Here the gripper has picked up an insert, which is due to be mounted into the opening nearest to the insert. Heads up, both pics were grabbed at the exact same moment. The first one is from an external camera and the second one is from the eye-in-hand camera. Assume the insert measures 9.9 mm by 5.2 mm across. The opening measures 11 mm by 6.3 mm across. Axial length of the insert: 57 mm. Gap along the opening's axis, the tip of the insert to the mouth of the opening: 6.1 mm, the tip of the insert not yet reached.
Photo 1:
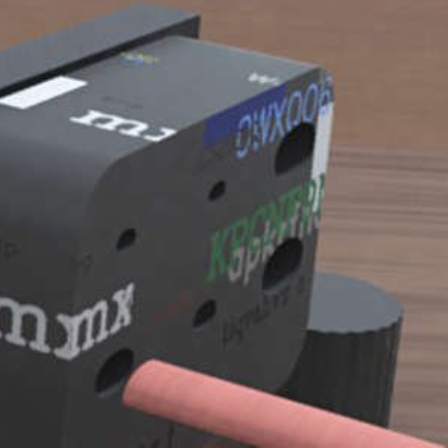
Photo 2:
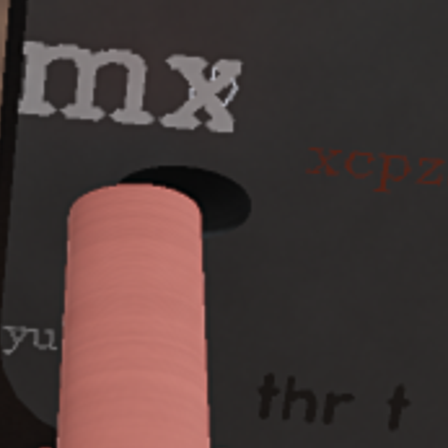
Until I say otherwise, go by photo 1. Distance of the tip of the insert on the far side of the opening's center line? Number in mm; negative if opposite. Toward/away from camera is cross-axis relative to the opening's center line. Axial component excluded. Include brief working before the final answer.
Photo 1: tip at (141, 382), opening at (114, 372)
Photo 2: tip at (134, 215), opening at (181, 202)
Let g be the gap along the axis, d the offset away from photo 1's camera, and s the offset downward in photo 1
s ≈ 0.2 mm
In photo 1 it looks 3.8 mm out along the axis: 0.91 g + 0.42 d = 3.8
In photo 2 it looks -3.5 mm across the axis (right is positive): 0.83 d - 0.55 s = -3.5
Solving: g = 6.1 mm, d = -4.1 mm
=> -4.1
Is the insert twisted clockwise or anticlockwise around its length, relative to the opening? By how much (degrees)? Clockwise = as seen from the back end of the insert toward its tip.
6° anticlockwise
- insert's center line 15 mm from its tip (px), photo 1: (241, 413)
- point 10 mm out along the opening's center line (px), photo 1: (178, 392)
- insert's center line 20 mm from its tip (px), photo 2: (133, 345)
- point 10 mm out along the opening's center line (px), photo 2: (182, 262)
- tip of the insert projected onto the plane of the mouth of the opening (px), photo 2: (135, 179)
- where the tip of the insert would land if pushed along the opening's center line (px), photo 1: (101, 370)
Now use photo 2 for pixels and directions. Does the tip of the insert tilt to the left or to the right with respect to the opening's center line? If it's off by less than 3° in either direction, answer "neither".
neither
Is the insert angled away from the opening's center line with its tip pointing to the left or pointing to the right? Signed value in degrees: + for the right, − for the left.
0
